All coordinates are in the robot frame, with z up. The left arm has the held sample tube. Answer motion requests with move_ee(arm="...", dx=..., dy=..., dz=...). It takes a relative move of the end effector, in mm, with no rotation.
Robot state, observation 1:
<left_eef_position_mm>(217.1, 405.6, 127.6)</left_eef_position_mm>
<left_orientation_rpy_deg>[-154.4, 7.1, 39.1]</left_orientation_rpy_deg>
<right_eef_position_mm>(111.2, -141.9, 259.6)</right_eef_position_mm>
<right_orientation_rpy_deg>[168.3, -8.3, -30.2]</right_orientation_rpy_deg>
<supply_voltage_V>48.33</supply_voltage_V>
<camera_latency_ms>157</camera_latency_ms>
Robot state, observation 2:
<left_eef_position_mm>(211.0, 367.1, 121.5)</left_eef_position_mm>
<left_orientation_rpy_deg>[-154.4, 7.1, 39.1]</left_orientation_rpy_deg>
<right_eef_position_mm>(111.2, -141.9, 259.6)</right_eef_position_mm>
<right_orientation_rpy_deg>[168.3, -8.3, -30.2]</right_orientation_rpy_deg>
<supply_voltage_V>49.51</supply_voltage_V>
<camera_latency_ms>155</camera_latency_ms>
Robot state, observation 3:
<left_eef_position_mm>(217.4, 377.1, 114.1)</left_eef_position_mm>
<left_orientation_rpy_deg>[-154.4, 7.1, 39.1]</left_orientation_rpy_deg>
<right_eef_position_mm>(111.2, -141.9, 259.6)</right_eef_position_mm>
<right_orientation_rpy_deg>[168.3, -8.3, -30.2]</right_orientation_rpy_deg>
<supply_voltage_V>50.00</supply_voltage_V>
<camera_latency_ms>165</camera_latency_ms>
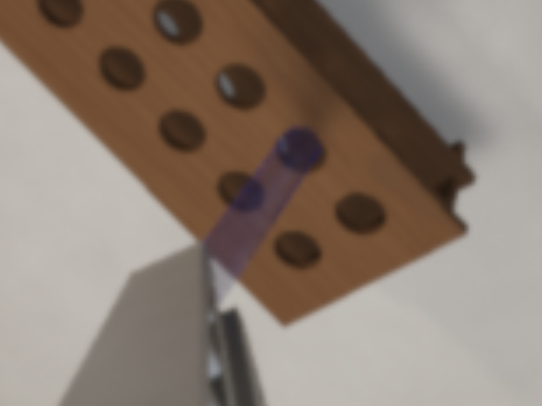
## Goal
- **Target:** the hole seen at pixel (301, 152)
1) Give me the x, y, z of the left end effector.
(217.4, 377.1, 114.1)
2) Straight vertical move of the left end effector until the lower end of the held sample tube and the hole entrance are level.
move_ee(arm="left", dx=0.0, dy=0.0, dz=-10.3)
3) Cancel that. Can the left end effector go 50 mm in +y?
move_ee(arm="left", dx=0.0, dy=50.0, dz=0.0)
